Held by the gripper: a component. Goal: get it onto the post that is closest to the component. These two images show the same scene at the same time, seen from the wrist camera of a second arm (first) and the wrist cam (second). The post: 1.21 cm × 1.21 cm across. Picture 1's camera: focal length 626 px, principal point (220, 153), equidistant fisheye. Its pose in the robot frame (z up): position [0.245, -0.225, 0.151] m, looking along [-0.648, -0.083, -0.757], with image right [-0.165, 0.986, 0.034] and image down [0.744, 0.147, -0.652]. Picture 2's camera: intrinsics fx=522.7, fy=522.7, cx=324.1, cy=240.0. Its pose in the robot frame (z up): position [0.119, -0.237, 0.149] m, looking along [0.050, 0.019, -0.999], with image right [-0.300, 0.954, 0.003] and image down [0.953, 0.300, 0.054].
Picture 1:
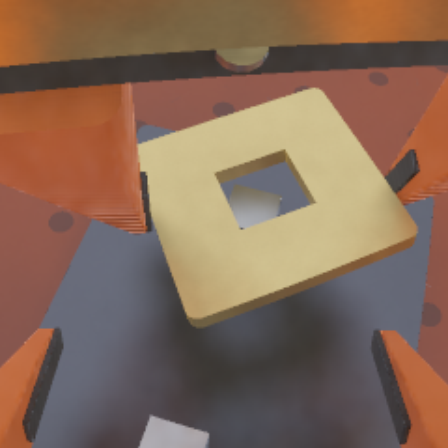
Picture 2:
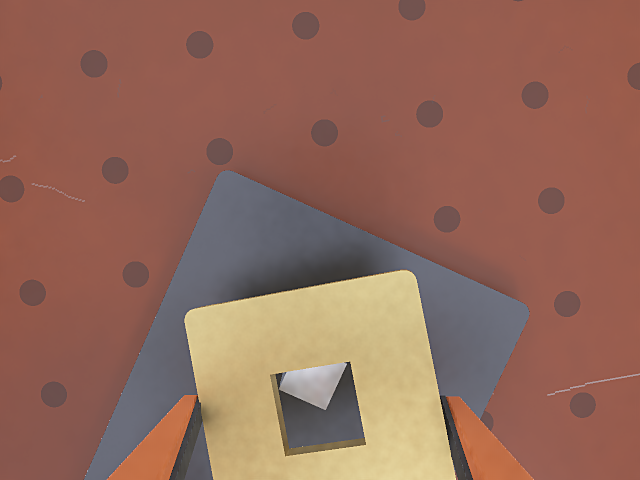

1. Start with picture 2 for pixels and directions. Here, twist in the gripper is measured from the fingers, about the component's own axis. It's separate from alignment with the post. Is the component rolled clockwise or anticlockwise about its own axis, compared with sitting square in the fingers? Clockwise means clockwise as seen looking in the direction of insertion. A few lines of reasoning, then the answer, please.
Across its leading end, its midline runs from (210, 420) to (437, 385)
Square in the fingers, that would run from (208, 397) to (439, 409)
So it's rolled about 11° anticlockwise
=> anticlockwise

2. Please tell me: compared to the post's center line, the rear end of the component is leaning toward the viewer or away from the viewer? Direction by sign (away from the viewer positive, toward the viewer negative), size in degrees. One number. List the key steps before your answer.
Leading end at (320, 403)
10 mm back along its center line: (313, 418)
If it were straight, that would be at (320, 421)
The difference has a component of 2.6 px toward the viewer
At about 4.86 px/mm, that's 2.6 / 4.86 = 0.5 mm
Its rear end leans asin(0.5 / 10) = 3° that way, so its leading end points away from the viewer
=> -3

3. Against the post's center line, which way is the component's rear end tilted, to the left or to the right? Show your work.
Leading end at (320, 403)
10 mm back along its center line: (313, 418)
If it were straight, that would be at (320, 421)
The difference has a component of 7.2 px to the left
At about 4.96 px/mm, that's 7.2 / 4.96 = 1.5 mm
Its rear end leans asin(1.5 / 10) = 9° that way, so its leading end points to the right
=> left

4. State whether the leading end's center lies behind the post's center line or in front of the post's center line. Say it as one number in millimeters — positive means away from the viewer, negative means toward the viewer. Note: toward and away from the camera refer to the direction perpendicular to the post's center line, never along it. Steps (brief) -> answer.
Picture 2: leading end at (320, 403), post at (312, 376)
Picture 1: leading end at (265, 199), post at (252, 208)
Let g be the gap along the axis, d the offset away from picture 2's camera, and s the offset to the right in picture 2
s ≈ 2.0 mm
In picture 2 it looks 5.5 mm out along the axis: 0.3 g + 0.95 d - 0.02 s = 5.5
In picture 1 it looks 2.5 mm out along the axis: 0.59 g - 0.79 d + 0.19 s = 2.5
Solving: g = 8.0 mm, d = 3.3 mm
=> +3.3

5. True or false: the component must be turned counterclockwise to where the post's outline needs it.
False
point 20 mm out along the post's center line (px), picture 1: (258, 155)
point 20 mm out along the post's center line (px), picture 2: (310, 408)
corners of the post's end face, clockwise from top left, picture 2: (299, 343), (346, 364), (325, 410), (278, 389)
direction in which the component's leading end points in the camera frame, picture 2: [0.14, 0.01, 0.99]
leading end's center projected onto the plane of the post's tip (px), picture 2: (320, 390)
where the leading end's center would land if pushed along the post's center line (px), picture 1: (262, 219)

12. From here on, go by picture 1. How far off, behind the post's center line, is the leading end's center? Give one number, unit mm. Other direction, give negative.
-2.7
